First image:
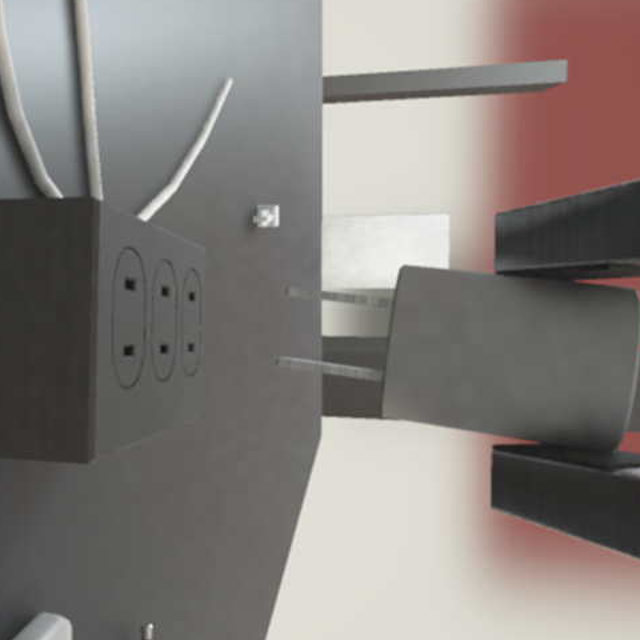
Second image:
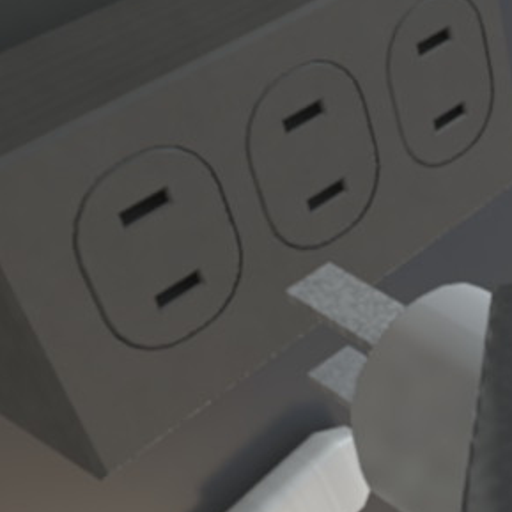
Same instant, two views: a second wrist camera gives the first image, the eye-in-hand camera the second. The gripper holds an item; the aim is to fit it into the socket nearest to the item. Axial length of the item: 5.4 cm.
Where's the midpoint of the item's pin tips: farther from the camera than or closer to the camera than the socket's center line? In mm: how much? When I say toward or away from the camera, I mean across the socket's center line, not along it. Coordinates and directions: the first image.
0.3 mm farther
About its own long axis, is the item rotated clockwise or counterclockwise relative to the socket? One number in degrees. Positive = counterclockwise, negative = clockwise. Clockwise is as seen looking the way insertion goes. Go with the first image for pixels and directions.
0
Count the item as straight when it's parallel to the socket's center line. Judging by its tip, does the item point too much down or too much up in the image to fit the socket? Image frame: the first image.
up
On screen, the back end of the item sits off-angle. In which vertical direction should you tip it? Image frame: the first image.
Up
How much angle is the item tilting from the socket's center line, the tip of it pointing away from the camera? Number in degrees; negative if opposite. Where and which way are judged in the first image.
3
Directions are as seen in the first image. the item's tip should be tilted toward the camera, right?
yes
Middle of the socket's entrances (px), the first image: (129, 318)
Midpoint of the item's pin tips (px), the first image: (284, 326)
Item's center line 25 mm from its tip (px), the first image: (429, 345)
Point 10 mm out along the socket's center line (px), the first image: (181, 319)
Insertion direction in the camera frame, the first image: [-0.95, -0.02, 0.30]
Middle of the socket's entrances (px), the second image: (163, 250)
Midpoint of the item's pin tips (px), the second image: (317, 322)
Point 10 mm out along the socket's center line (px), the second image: (211, 271)
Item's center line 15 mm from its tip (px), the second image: (406, 378)
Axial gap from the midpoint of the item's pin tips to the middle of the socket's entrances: 29.1 mm
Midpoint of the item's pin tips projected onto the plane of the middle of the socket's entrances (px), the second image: (168, 256)
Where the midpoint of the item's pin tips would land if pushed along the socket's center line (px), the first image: (130, 323)
